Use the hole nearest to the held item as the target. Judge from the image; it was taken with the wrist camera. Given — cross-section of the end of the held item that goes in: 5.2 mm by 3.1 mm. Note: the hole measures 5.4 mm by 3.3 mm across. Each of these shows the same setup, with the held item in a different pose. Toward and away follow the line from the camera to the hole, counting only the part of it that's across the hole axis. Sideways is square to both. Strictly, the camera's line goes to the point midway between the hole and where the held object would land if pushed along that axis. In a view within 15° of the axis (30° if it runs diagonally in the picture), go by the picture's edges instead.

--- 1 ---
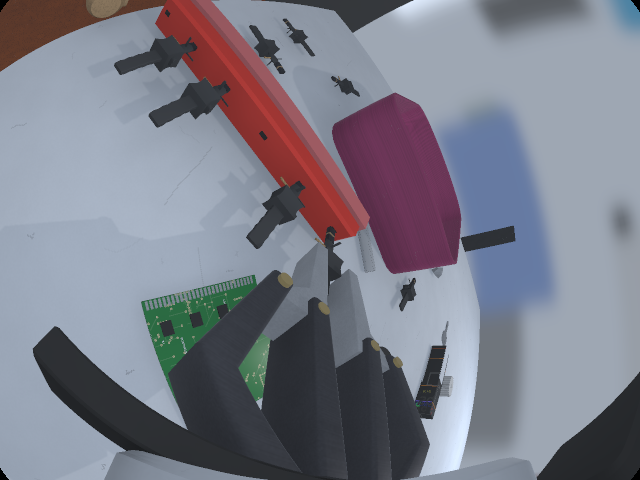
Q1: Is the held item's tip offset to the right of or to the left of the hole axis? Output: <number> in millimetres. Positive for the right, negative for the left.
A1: -1
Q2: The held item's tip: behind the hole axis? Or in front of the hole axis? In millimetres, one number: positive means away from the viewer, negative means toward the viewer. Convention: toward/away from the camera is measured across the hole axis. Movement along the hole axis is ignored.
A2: -1
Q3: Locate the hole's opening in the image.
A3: (332, 230)
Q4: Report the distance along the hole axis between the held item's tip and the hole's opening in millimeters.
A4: 1 mm

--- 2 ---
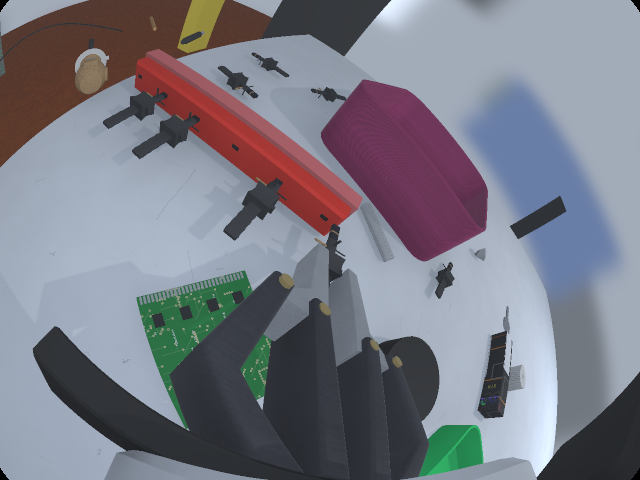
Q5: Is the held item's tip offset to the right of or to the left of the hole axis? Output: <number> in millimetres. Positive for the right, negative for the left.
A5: 9
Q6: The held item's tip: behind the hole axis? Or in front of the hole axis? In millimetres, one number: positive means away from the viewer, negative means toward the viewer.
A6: 0
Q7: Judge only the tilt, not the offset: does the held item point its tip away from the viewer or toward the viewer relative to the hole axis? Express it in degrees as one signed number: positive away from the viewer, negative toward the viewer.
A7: -3
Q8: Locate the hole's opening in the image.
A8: (323, 217)
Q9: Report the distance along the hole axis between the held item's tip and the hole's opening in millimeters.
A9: 1 mm

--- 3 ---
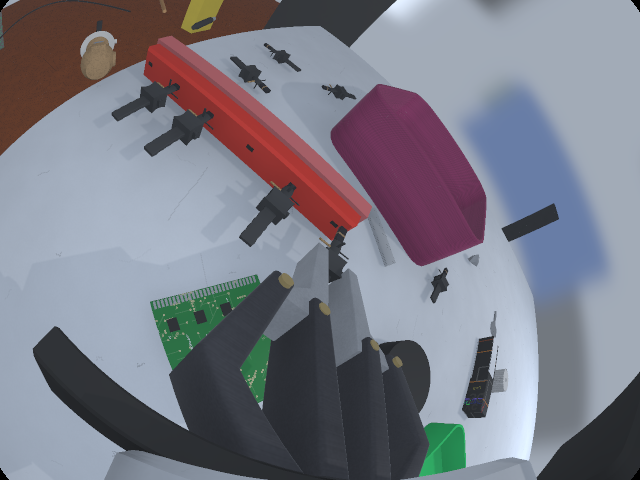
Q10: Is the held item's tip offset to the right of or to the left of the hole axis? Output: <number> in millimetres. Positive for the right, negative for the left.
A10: 6
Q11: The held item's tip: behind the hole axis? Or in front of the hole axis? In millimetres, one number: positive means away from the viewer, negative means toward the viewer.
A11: -3
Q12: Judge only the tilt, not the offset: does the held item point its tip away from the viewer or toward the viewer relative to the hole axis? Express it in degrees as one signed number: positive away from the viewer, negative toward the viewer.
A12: -3
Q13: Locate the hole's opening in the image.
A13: (334, 224)
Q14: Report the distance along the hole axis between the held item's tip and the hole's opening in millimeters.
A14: 3 mm

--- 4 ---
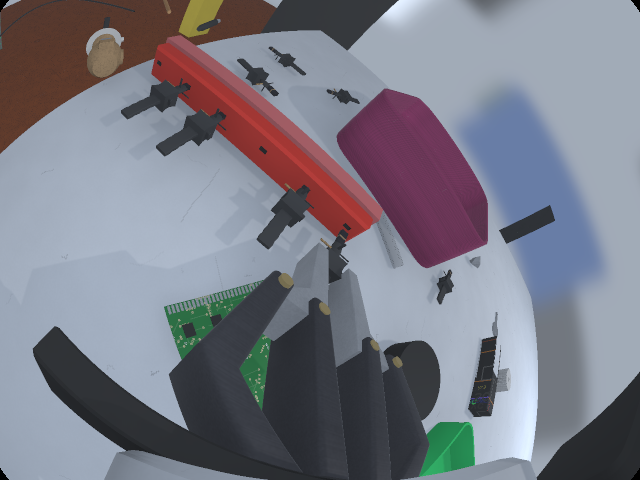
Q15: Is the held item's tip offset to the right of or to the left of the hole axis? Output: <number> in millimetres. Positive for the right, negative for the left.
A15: 0
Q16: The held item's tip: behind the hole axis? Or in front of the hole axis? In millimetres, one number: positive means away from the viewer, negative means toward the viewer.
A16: 0
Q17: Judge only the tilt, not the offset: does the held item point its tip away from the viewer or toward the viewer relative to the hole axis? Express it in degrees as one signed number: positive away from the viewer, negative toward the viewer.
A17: 0
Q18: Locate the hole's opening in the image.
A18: (346, 226)
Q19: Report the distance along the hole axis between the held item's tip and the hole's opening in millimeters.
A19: 5 mm

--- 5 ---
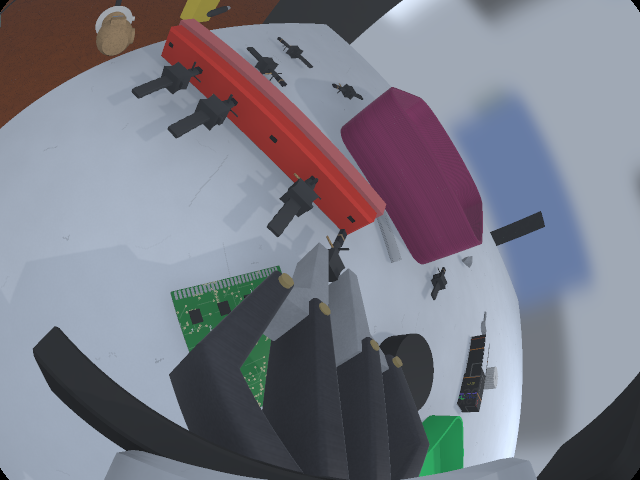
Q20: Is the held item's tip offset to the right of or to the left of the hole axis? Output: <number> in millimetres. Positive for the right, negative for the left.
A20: -1
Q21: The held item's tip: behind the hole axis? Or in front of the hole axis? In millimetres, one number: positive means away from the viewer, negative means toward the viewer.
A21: 2
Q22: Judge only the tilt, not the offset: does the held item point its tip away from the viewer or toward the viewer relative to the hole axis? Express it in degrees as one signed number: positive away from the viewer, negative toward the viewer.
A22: 0
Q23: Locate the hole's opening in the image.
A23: (351, 219)
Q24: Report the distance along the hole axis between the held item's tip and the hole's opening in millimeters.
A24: 12 mm

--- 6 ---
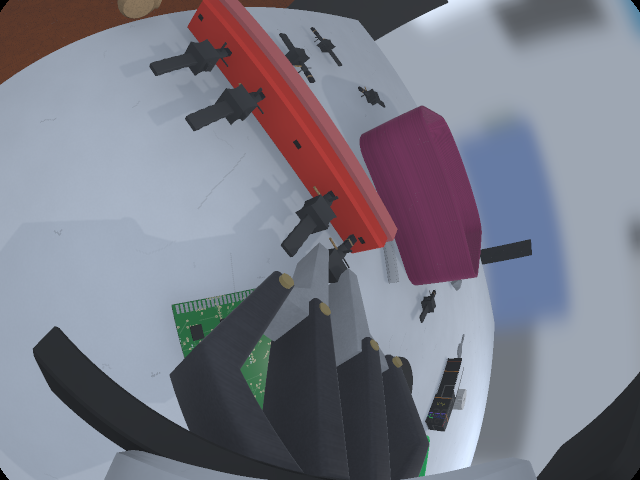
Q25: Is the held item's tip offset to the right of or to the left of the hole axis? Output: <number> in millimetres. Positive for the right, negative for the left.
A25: -5
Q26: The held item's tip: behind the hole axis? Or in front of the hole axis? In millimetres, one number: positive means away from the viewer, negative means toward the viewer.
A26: -2
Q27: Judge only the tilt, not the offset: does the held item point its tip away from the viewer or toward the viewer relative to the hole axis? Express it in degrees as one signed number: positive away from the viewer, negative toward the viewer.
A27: 0
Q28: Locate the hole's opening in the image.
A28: (361, 240)
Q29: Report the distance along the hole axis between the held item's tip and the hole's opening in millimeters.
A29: 4 mm

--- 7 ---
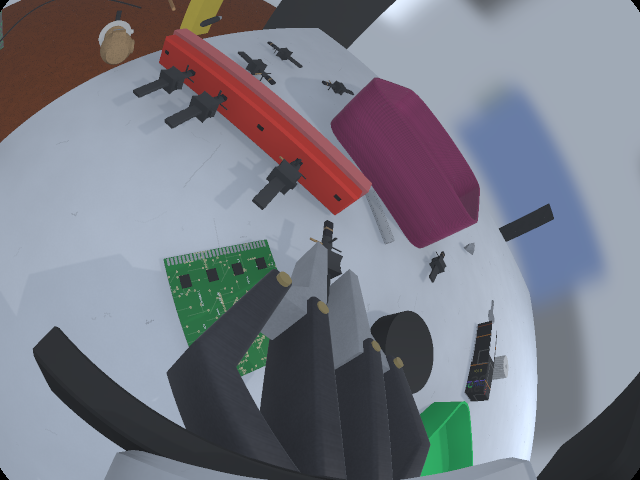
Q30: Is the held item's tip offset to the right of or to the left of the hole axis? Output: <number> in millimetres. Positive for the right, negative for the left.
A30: 3
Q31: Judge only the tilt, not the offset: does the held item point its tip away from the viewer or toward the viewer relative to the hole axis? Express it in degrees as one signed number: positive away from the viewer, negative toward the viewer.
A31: -4
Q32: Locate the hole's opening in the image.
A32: (337, 197)
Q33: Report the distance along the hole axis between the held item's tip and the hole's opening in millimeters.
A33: 25 mm

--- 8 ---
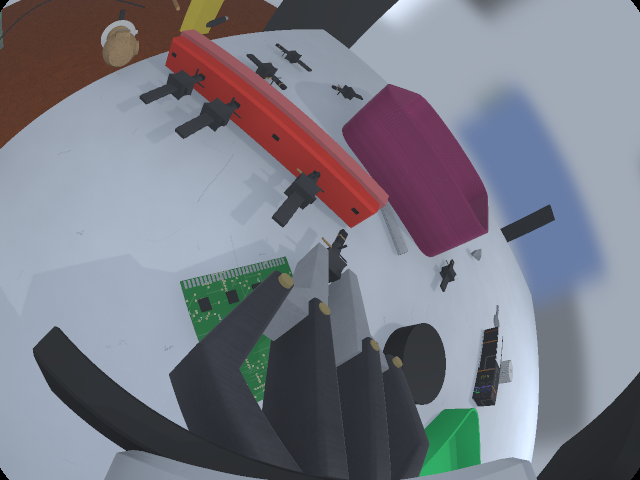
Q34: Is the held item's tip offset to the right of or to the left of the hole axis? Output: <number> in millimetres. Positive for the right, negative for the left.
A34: -1
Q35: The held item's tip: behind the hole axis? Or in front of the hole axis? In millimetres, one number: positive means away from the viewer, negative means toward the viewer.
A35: 3
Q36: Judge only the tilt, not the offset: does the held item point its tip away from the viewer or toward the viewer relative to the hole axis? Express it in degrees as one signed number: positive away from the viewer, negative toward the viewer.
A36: 0
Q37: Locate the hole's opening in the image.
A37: (355, 211)
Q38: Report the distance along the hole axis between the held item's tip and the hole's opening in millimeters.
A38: 19 mm
